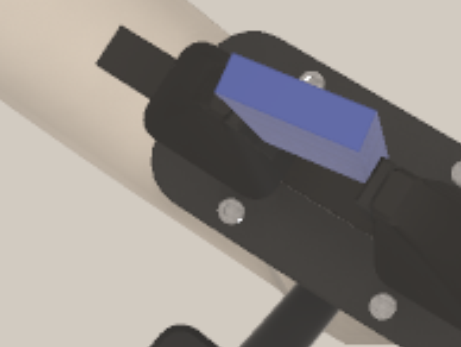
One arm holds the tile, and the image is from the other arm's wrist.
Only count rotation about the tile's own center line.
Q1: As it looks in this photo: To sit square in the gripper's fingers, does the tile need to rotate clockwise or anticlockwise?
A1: clockwise
